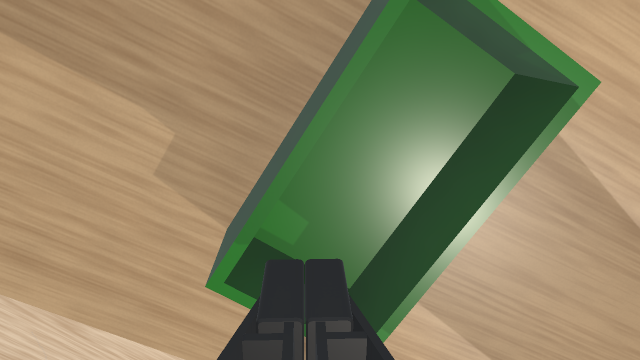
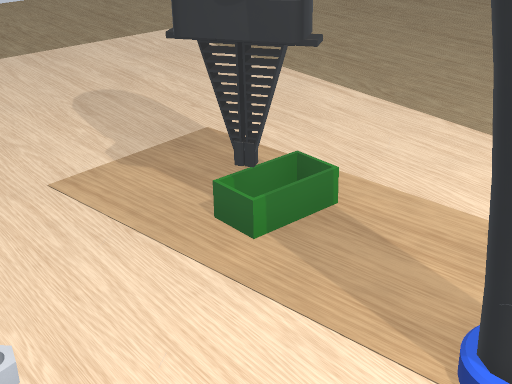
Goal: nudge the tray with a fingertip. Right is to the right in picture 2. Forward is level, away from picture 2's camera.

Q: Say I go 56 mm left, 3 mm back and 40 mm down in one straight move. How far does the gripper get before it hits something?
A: About 26 mm
